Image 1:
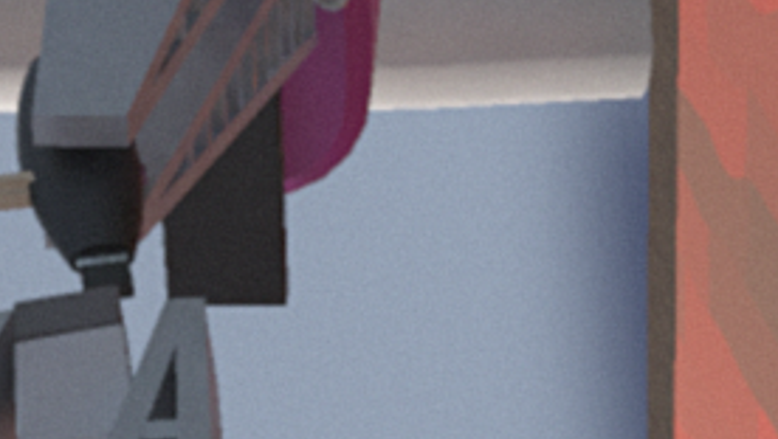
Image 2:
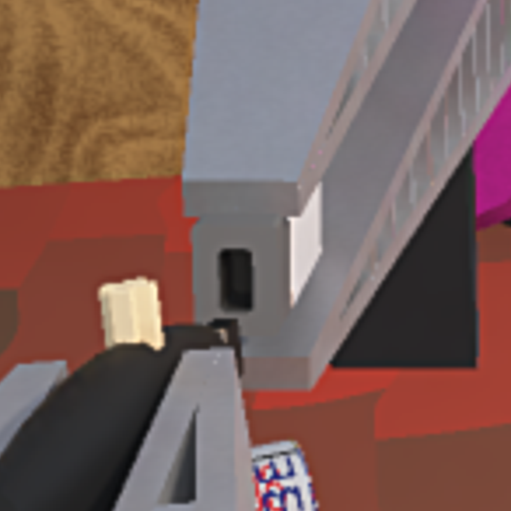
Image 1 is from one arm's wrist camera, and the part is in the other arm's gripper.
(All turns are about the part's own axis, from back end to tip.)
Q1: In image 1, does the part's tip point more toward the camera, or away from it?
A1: Toward
